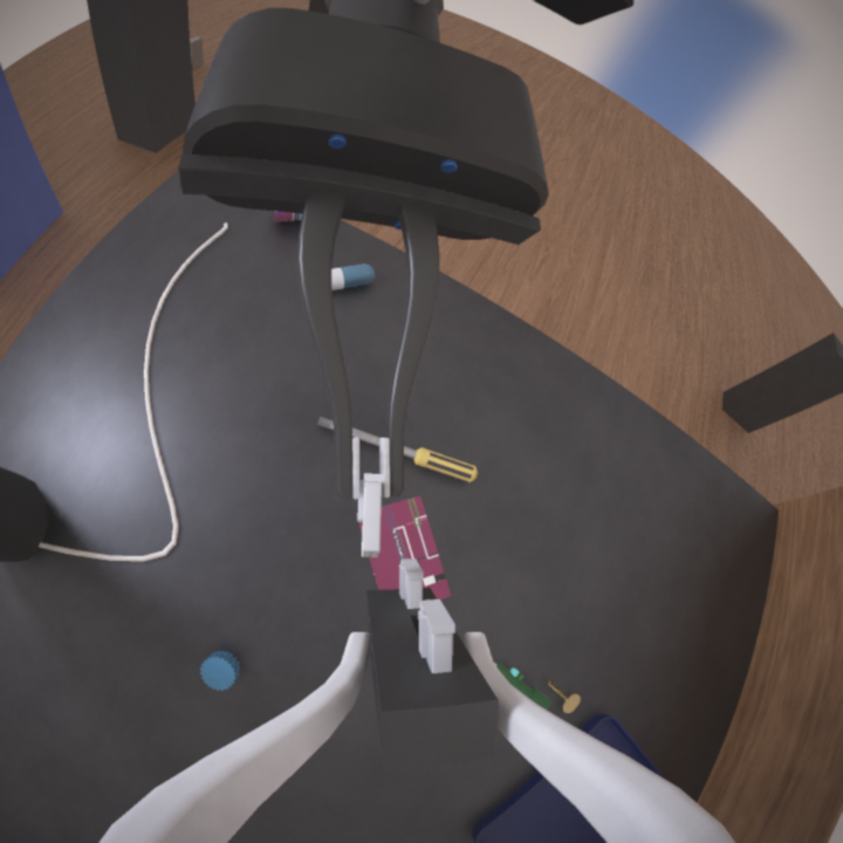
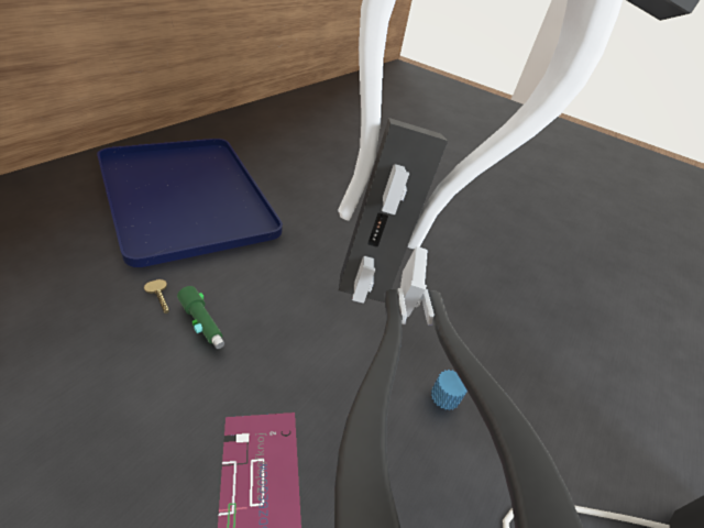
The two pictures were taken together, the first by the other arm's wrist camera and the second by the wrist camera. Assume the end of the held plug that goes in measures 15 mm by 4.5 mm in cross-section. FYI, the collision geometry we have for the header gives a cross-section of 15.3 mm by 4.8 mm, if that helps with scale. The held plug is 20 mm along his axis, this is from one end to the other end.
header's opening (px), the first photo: [422, 624]
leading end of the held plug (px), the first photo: [370, 554]
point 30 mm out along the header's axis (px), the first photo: [421, 522]
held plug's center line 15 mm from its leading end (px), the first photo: [371, 500]
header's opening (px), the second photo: [377, 230]
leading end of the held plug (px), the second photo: [414, 260]
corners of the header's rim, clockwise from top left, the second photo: [377, 212], [388, 215], [377, 247], [367, 244]
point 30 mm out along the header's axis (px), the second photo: [380, 261]
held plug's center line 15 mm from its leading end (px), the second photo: [411, 290]
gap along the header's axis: 21.7 mm
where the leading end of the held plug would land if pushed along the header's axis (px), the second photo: [409, 238]
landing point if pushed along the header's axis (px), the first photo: [372, 627]
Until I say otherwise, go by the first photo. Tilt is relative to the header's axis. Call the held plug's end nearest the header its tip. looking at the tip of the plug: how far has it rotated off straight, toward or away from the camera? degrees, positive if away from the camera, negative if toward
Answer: -20°
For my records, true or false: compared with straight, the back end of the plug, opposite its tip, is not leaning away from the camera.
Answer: False
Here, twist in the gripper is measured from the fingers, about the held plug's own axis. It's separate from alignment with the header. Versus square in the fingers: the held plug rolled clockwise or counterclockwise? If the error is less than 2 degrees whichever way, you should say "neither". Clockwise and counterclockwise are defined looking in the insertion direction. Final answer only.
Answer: clockwise
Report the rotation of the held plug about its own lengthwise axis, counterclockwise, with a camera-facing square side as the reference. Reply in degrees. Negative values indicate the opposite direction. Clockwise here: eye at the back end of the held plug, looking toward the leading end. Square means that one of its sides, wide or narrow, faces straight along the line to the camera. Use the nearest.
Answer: 1
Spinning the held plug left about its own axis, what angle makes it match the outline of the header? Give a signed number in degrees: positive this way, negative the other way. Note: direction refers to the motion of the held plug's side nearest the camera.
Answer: -1
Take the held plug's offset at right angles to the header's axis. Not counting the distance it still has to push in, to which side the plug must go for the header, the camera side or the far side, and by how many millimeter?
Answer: To the far side, 1.6 mm.
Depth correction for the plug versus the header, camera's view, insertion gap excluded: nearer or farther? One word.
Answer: farther
